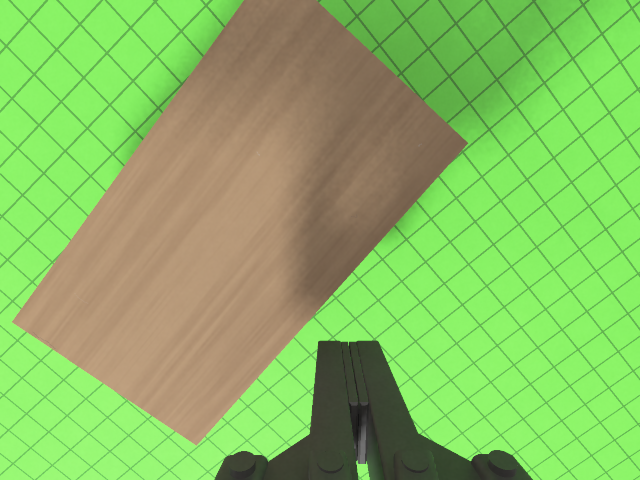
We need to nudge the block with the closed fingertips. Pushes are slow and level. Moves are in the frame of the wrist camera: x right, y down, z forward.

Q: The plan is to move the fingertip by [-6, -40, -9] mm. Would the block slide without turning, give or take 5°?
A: No.

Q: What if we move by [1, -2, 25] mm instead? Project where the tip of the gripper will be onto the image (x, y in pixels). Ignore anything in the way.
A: [344, 339]

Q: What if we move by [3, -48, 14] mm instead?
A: [352, 210]

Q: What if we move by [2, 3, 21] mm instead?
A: [348, 354]

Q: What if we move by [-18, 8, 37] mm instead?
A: [295, 355]
